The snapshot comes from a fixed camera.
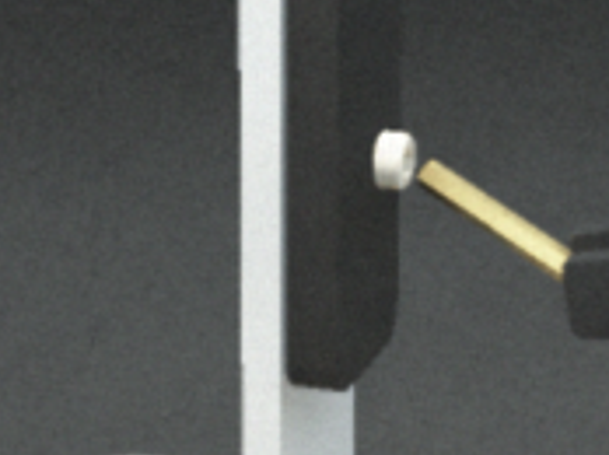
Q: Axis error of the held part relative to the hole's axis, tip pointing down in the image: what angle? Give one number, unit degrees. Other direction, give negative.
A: -26
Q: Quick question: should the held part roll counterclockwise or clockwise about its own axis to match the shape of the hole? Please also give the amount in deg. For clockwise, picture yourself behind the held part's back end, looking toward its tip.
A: Can't tell exactly from this view: probably between 49 degrees clockwise and 5 degrees counterclockwise. I'd look again from closer, or from another side.
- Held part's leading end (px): (424, 172)
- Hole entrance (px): (407, 161)
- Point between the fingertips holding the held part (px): (570, 283)
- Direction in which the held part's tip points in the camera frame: [-0.78, -0.51, 0.36]
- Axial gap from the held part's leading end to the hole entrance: 3 mm
